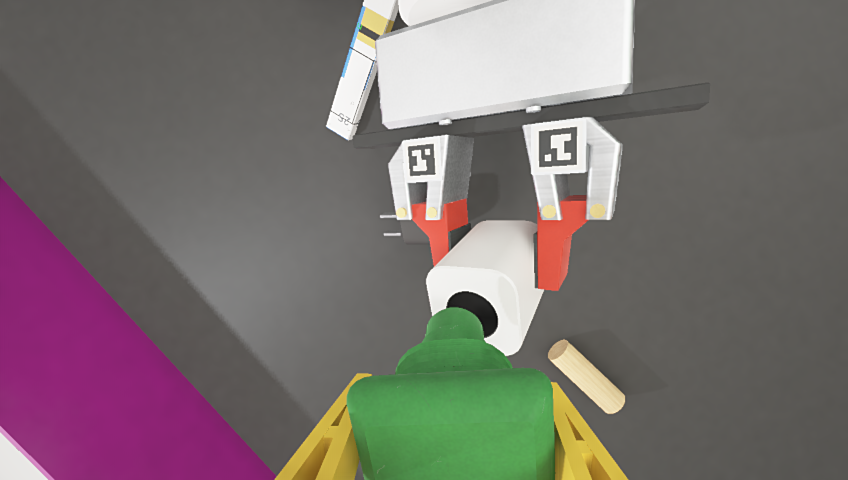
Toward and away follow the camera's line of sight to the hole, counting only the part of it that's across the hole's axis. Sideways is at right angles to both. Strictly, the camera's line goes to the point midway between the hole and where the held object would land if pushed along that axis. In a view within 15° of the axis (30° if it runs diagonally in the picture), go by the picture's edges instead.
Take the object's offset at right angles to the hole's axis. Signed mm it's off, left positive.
2 mm
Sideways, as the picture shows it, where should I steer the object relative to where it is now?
Further right
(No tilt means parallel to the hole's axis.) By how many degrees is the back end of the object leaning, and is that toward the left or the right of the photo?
17°, toward the right.
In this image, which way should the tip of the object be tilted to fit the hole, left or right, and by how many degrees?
Right, 17 degrees
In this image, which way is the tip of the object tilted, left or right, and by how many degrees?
Left, 17 degrees
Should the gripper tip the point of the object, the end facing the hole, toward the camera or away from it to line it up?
Toward the camera
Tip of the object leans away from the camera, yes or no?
Yes
